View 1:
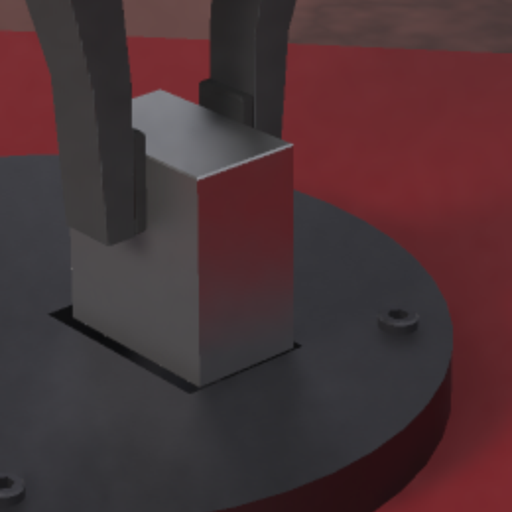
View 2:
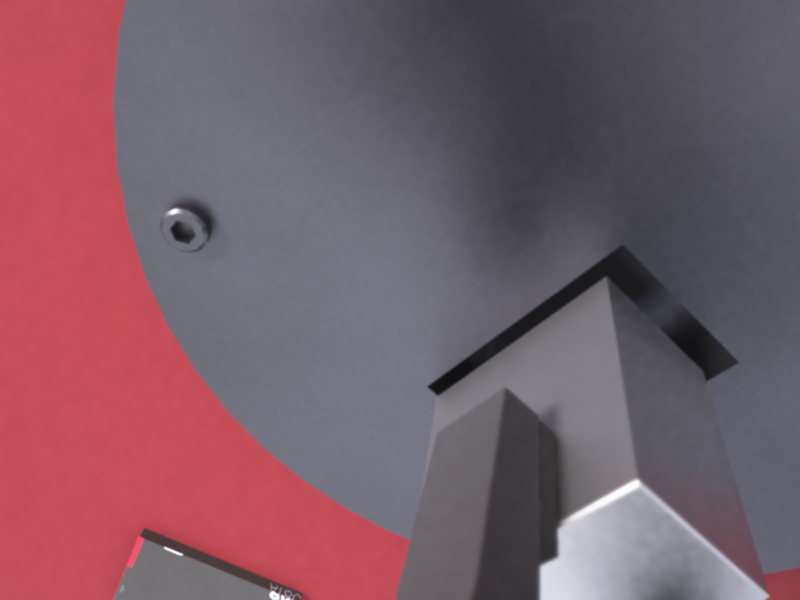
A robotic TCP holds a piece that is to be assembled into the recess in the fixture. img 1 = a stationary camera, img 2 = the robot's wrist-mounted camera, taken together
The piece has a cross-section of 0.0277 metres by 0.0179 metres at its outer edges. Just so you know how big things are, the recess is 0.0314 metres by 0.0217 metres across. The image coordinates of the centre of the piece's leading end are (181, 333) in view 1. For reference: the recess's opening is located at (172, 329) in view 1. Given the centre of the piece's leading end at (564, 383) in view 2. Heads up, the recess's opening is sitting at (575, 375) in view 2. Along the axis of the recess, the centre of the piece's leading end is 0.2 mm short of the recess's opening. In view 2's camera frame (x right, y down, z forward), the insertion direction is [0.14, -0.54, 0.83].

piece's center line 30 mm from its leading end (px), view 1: (178, 143)
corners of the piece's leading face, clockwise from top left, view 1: (72, 318), (163, 283), (293, 349), (199, 388)
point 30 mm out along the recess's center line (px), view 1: (169, 141)
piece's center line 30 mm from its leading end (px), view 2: (574, 586)
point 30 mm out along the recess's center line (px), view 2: (590, 577)
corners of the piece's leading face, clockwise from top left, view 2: (436, 395), (606, 275), (702, 369), (529, 472)
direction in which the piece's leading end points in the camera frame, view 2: [0.14, -0.54, 0.83]
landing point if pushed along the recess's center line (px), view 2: (563, 382)
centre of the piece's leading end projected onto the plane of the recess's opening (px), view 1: (181, 334)
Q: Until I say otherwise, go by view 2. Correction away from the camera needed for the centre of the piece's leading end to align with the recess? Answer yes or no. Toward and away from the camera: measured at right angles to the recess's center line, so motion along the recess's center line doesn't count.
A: no
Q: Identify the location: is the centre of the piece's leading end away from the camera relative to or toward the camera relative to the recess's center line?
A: away
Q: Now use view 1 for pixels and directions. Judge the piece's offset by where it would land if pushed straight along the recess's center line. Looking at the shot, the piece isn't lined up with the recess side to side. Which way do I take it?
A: Left
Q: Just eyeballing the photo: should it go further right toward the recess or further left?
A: It should go further left.
